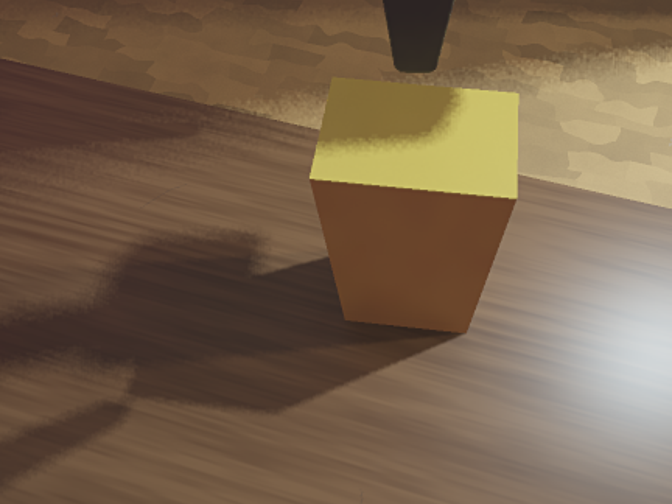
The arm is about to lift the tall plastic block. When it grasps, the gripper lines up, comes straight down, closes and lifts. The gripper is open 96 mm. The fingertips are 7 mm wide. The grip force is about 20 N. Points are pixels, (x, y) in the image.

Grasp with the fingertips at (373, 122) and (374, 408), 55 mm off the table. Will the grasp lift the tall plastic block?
Yes.
